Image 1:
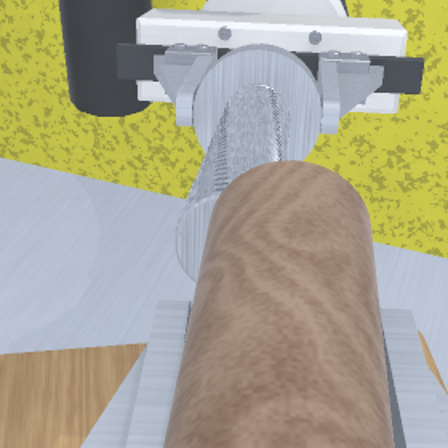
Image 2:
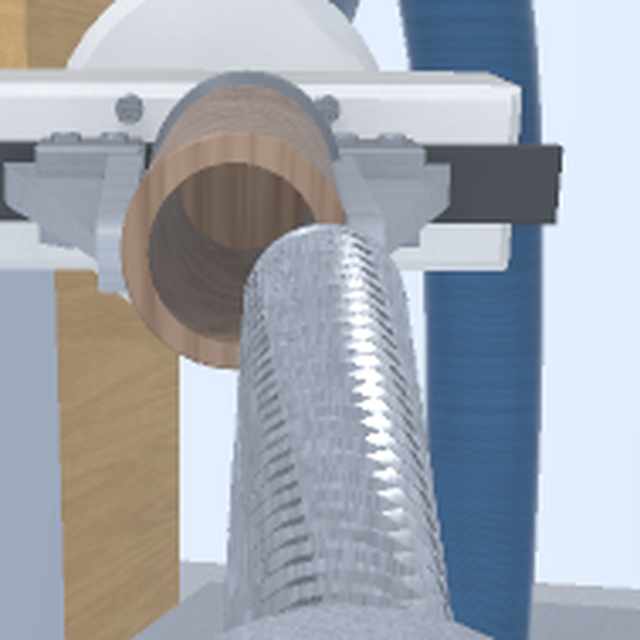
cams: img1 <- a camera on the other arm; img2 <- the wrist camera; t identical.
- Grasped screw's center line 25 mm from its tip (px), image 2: (327, 385)
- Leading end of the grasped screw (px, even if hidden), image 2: (324, 300)
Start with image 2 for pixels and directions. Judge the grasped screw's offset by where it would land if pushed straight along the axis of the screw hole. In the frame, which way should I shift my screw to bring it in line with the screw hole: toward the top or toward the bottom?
top
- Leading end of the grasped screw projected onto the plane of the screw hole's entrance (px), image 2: (323, 297)
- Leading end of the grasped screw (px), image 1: (226, 246)
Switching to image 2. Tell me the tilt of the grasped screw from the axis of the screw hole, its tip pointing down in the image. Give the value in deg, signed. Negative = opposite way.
-11
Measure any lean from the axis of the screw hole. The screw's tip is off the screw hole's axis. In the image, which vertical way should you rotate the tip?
Down
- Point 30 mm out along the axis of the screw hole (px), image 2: (228, 300)
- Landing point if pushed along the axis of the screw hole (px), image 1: (225, 253)
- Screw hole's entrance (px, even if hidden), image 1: (289, 233)
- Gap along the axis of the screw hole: 2.2 mm
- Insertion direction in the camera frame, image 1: [-0.09, 0.60, -0.79]
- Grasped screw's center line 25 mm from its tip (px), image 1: (237, 202)
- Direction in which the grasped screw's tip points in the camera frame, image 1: [-0.09, 0.44, -0.89]
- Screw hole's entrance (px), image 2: (234, 254)
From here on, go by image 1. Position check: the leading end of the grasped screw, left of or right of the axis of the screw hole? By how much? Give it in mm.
10.7 mm left
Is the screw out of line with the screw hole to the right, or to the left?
left
